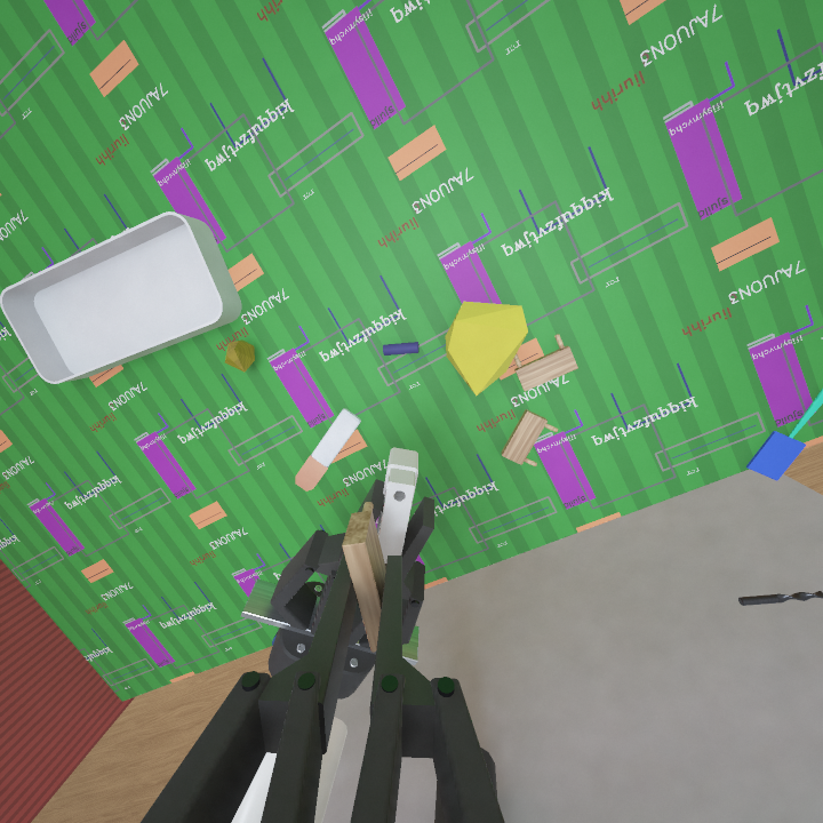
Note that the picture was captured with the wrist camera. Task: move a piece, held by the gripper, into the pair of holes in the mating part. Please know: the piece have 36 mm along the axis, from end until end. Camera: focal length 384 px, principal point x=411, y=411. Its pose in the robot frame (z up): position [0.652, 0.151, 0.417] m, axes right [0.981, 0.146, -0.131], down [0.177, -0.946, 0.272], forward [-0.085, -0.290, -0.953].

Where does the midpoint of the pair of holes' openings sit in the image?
x=392, y=533
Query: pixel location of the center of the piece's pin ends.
x=377, y=542
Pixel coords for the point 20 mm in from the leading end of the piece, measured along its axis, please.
x=373, y=571
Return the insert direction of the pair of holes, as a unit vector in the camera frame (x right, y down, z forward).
[0.02, -0.30, 0.95]
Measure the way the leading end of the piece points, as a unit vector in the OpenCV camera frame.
[0.02, -0.30, 0.95]
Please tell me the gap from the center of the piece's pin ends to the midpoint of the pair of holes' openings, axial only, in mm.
2
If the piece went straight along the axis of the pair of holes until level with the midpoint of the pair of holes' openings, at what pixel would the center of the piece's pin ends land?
x=378, y=540
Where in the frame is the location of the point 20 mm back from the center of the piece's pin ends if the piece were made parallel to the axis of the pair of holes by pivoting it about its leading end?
x=373, y=571
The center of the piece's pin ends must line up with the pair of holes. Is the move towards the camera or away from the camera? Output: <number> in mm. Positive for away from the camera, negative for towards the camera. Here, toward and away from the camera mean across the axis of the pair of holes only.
-5
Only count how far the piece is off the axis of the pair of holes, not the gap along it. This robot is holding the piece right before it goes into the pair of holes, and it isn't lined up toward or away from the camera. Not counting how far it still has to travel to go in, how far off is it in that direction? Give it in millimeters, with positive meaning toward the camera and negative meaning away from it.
-5 mm
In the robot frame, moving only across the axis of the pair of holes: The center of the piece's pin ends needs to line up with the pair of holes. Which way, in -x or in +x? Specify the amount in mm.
6 mm +x
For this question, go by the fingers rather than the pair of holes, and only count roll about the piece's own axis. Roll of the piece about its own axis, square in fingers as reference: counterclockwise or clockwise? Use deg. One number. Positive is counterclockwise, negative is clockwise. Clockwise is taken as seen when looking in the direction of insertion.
11.3
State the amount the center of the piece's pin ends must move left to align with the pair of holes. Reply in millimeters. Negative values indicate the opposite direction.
-6
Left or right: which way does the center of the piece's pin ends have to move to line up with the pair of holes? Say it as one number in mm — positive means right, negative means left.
6
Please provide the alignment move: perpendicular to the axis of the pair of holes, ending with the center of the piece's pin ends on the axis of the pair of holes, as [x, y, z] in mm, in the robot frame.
[6.1, 4.6, -0.7]
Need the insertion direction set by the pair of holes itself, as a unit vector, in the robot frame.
[-0.12, 0.01, -0.99]
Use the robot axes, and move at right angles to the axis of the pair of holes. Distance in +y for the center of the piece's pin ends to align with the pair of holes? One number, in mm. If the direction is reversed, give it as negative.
5
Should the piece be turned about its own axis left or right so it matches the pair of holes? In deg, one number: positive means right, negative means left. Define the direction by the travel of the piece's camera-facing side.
20.4
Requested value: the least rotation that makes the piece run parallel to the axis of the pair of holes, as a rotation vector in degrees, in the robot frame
[0, 0, 0]
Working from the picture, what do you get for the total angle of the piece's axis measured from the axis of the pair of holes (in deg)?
0.0
